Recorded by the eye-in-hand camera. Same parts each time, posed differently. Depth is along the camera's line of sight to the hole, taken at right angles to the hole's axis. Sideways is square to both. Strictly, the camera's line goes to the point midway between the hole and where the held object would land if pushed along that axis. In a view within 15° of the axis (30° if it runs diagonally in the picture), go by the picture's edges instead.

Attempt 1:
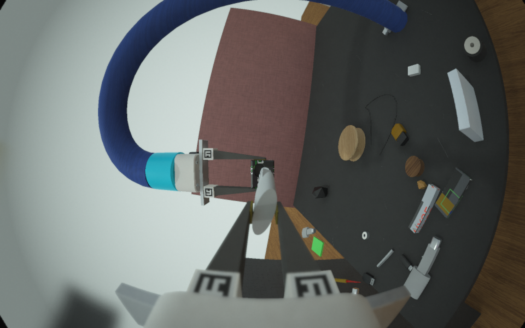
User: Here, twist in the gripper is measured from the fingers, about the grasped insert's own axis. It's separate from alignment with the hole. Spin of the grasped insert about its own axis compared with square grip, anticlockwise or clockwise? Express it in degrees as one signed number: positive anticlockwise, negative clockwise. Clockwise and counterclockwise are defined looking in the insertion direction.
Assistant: -16
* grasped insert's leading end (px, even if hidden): (264, 173)
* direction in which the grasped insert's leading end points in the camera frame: [0.00, -0.22, 0.97]

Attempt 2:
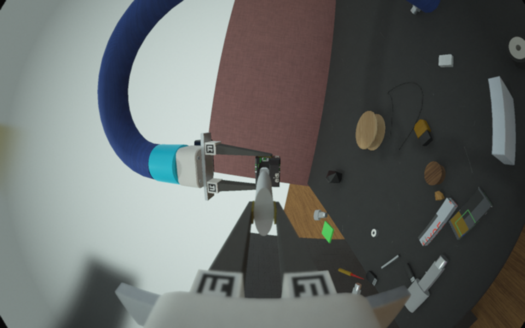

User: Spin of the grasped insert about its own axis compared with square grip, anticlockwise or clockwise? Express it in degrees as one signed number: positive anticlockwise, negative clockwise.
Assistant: 0
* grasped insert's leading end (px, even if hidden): (264, 173)
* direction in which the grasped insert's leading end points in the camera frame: [0.00, -0.22, 0.97]

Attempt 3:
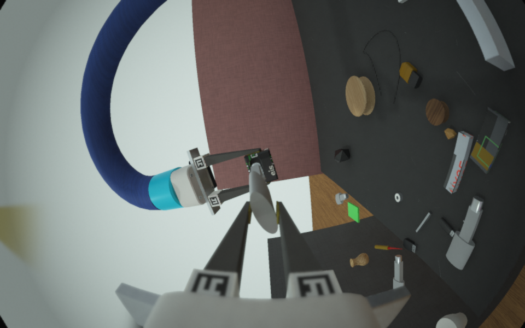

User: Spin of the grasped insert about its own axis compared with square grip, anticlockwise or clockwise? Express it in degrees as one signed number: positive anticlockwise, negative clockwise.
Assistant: +23
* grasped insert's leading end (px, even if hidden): (257, 169)
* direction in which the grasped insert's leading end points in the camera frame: [-0.09, -0.29, 0.95]

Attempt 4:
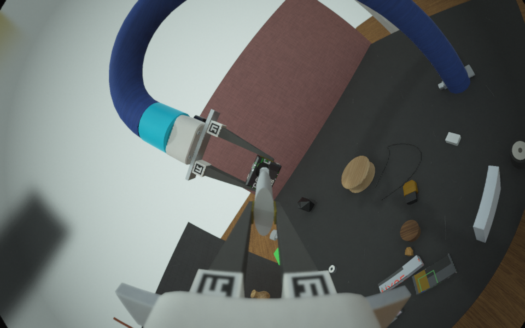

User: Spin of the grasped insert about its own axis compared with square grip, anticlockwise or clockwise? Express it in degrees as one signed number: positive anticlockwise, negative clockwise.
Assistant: 0
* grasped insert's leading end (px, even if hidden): (264, 173)
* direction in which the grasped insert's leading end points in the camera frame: [0.00, -0.22, 0.97]

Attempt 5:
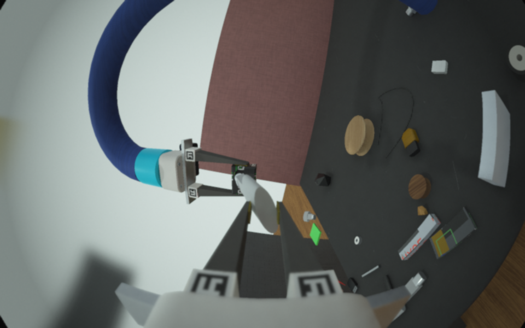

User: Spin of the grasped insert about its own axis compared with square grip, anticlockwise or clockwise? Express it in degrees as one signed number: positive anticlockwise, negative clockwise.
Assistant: +18
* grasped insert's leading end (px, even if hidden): (240, 180)
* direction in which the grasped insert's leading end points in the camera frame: [-0.31, -0.14, 0.94]

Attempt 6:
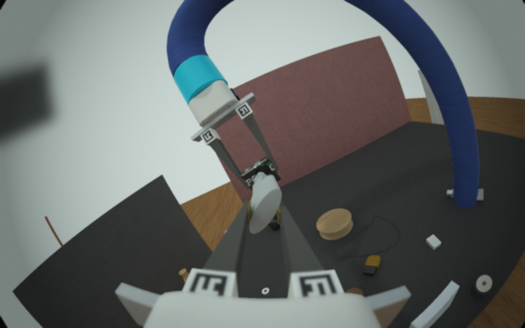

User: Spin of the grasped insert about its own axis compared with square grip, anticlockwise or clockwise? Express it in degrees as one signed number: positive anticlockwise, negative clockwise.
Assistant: -29
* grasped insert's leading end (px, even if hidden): (259, 178)
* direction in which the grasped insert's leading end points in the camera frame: [-0.06, -0.16, 0.99]

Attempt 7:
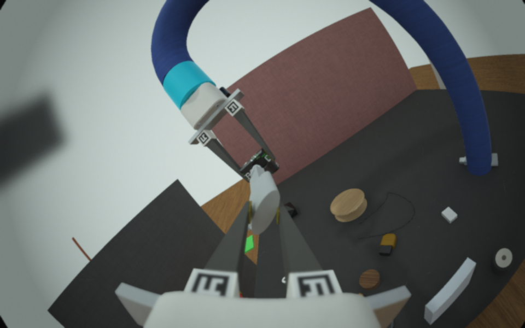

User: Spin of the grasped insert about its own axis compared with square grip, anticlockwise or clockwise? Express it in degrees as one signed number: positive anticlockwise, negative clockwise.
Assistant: -23
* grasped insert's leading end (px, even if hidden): (255, 171)
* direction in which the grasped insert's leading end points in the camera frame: [-0.11, -0.26, 0.96]

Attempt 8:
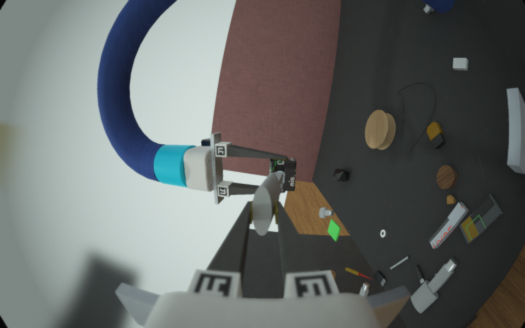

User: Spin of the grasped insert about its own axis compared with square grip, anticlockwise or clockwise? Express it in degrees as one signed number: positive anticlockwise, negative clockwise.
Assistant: 0
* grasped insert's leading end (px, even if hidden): (280, 177)
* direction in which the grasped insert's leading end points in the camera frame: [0.21, -0.17, 0.96]
